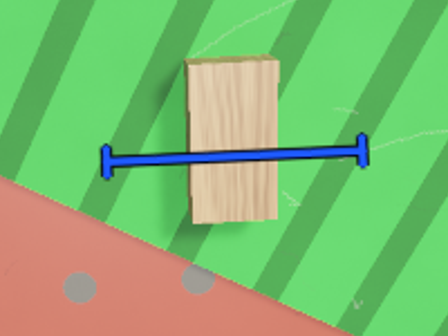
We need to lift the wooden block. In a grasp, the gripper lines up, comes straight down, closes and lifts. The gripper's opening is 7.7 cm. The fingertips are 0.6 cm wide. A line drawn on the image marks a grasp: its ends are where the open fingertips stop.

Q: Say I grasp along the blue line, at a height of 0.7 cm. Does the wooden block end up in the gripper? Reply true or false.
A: true
